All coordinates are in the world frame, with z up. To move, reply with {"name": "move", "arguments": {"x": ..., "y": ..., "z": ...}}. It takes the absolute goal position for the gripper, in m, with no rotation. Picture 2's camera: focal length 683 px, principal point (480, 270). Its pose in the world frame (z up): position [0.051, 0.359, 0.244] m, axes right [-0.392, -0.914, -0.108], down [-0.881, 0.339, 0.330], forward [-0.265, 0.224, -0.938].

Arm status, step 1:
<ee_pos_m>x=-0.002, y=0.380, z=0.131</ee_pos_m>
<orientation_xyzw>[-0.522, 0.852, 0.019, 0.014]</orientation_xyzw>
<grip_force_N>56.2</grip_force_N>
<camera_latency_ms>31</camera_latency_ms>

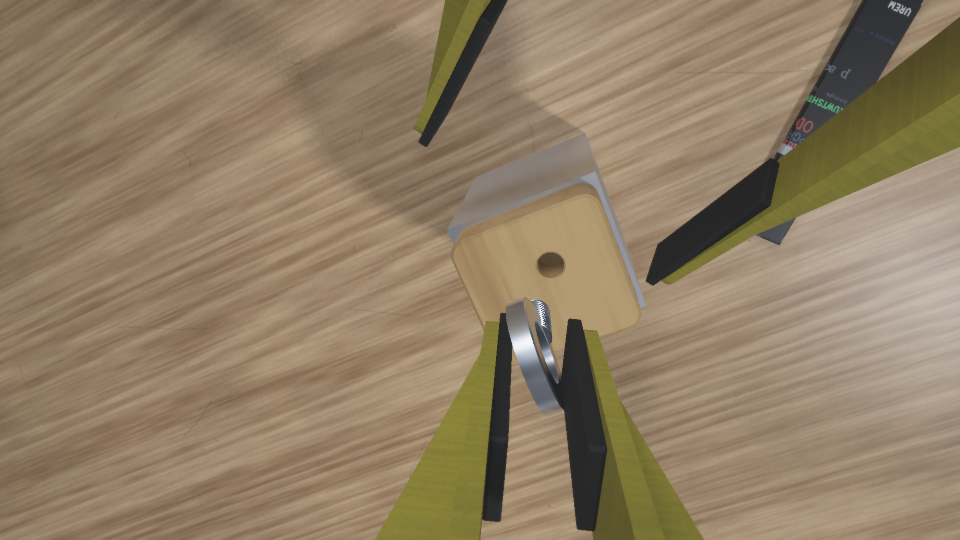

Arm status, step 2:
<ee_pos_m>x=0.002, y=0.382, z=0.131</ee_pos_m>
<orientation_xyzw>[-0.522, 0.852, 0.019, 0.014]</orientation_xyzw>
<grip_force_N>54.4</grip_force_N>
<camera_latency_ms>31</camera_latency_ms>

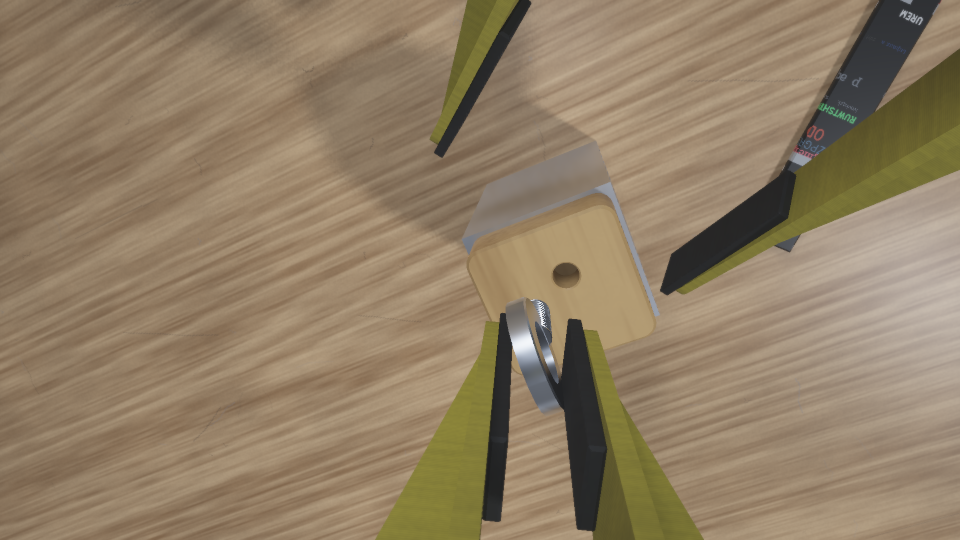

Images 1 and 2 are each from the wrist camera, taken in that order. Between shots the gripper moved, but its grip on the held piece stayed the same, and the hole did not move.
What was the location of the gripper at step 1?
x=-0.002, y=0.380, z=0.131
